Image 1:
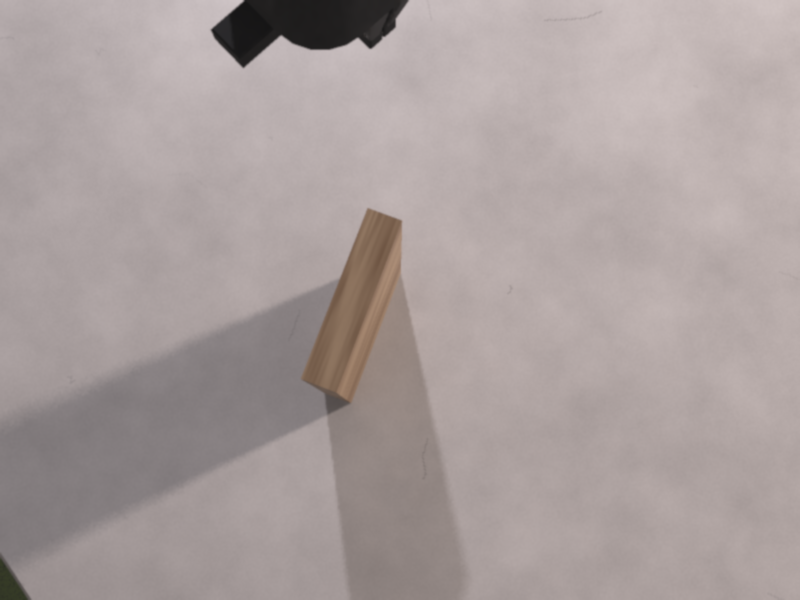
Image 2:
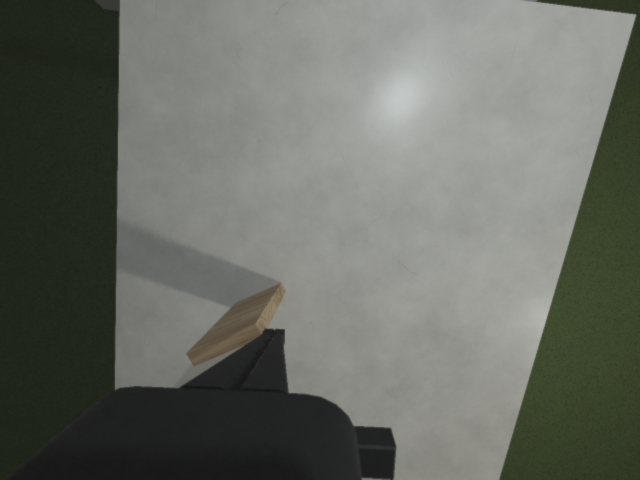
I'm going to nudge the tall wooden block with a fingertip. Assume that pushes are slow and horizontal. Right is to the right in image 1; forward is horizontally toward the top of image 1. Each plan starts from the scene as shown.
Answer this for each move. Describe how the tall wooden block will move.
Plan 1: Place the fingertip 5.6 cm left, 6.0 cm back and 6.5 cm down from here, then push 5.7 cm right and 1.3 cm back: It starts to tip over.
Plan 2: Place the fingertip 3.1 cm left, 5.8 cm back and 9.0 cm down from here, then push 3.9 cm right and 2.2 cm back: It starts to tip over.
